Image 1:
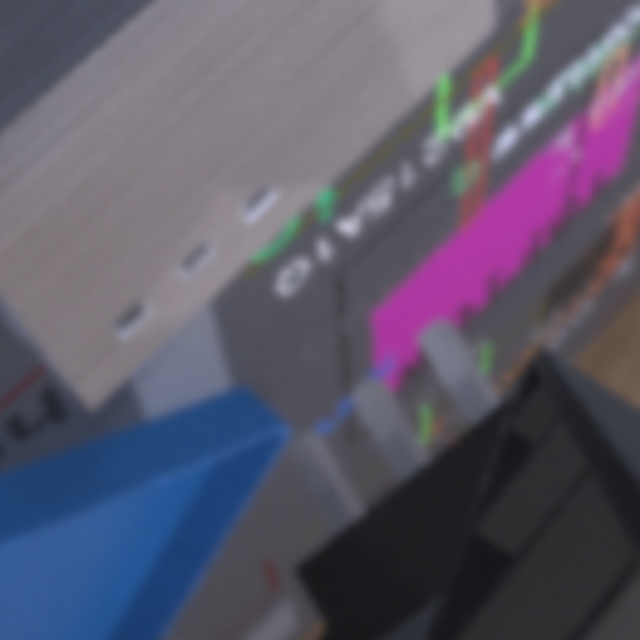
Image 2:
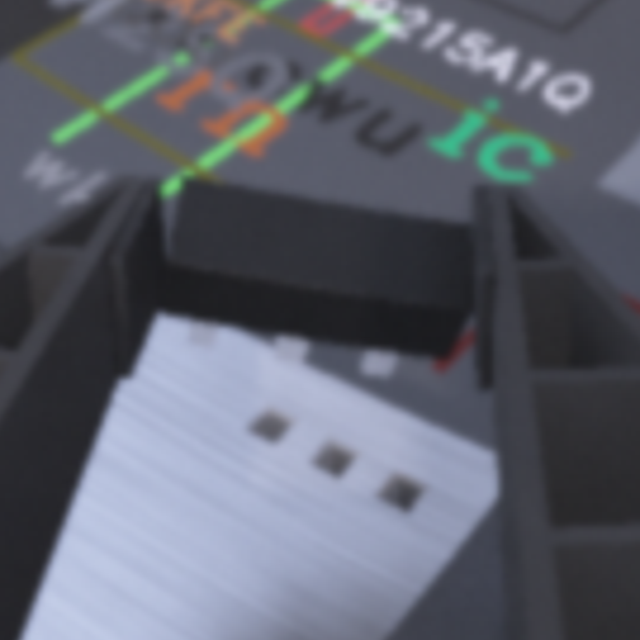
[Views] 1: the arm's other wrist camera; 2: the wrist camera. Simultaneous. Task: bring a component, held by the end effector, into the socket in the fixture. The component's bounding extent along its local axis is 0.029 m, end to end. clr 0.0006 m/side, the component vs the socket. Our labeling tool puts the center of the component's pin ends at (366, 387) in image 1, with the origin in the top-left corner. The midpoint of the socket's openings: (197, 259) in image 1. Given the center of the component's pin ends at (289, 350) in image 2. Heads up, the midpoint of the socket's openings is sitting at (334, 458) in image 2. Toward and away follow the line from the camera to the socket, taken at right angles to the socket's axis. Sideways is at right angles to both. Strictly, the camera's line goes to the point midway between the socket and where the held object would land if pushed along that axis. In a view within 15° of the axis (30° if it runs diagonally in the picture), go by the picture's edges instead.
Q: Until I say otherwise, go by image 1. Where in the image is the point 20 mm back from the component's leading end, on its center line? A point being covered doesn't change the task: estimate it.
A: (447, 519)

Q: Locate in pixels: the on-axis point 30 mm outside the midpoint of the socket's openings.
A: (358, 405)

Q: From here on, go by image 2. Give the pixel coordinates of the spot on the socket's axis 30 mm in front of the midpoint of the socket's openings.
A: (324, 331)

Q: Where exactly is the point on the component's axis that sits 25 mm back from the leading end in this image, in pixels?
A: (320, 259)

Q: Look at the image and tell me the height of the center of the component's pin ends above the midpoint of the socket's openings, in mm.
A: 30.8 mm

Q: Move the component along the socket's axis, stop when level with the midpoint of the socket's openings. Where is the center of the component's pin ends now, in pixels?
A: (303, 480)

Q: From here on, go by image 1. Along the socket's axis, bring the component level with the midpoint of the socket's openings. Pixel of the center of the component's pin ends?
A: (197, 233)

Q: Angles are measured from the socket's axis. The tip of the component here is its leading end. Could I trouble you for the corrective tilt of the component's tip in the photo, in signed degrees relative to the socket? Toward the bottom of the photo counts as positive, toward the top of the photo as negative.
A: +17°

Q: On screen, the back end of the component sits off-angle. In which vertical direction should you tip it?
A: Up

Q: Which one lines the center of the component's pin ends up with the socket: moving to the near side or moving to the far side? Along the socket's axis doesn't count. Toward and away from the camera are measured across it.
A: far side

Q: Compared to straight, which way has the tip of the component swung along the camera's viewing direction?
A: Away from the camera

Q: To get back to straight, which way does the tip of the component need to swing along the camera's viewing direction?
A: Toward the camera

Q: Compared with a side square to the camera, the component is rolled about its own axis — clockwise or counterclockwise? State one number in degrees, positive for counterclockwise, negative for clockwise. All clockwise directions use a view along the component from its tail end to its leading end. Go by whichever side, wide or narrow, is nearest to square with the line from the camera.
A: 27

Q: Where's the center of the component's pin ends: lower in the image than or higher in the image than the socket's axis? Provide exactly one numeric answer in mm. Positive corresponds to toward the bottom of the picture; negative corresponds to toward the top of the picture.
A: -2.4

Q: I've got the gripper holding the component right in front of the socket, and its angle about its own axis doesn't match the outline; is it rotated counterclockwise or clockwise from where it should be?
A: It's rotated 32° counterclockwise from where it should be.

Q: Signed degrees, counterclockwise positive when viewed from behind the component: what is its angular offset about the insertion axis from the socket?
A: +32

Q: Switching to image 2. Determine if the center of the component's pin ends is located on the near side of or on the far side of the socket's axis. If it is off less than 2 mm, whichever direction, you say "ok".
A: near side

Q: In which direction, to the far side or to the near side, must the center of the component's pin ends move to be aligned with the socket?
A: far side
